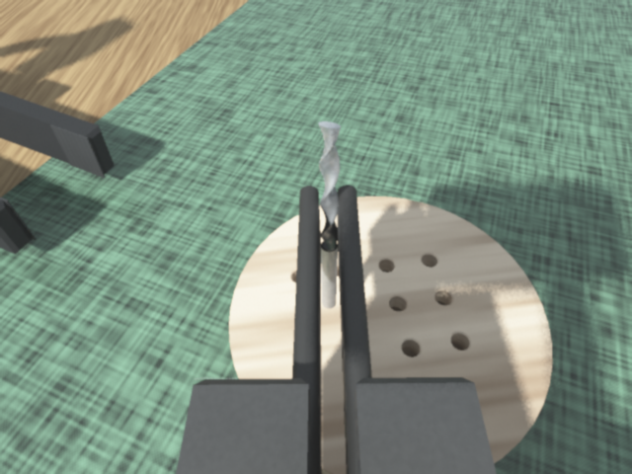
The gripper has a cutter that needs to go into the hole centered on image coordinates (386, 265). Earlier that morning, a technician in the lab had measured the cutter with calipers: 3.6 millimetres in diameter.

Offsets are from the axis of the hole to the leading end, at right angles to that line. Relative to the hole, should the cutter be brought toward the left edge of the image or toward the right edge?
It should be brought toward the right edge.
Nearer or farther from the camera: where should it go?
farther
